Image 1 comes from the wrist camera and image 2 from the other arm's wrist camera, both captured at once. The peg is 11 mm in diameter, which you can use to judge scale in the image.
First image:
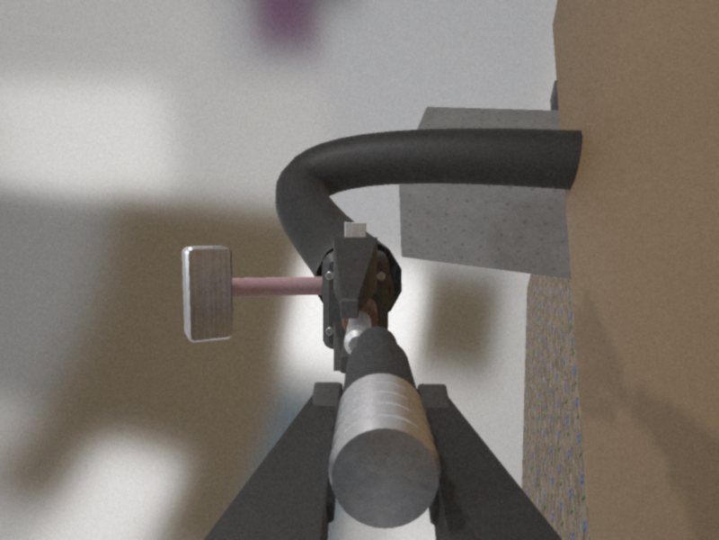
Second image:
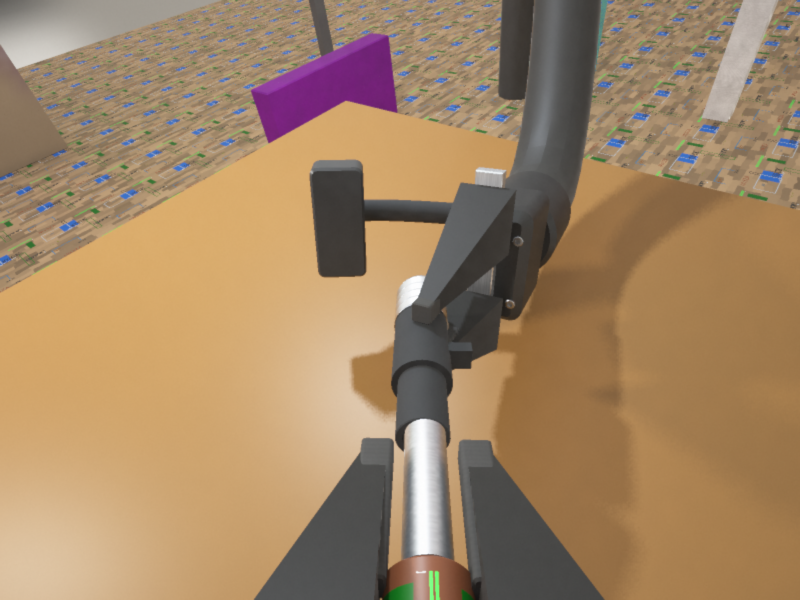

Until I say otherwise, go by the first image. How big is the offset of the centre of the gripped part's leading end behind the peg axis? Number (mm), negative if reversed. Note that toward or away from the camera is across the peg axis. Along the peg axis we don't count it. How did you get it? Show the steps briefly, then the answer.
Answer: The first image: leading end at (376, 346), peg at (357, 344)
The second image: leading end at (422, 439), peg at (425, 428)
Let g be the gap along the axis, d the offset away from the first image's camera, and s the offset to the right in the first image
s ≈ 7.6 mm
In the first image it looks -0.1 mm out along the axis: 0.28 g + 0.96 d - 0.08 s = -0.1
In the second image it looks -2.9 mm out along the axis: 0.72 g - 0.02 d - 0.7 s = -2.9
Solving: g = 3.3 mm, d = -0.4 mm
Answer: -0.4
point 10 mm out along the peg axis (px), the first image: (356, 352)
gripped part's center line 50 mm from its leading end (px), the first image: (380, 400)
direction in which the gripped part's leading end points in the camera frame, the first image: [0.02, -0.11, 0.99]
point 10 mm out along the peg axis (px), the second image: (424, 403)
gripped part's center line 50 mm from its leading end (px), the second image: (421, 339)
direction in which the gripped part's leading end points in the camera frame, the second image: [-0.03, 0.50, -0.86]
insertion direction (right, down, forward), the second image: [-0.03, 0.50, -0.86]
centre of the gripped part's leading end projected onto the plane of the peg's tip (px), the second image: (422, 448)
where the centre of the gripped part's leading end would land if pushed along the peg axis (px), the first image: (376, 343)
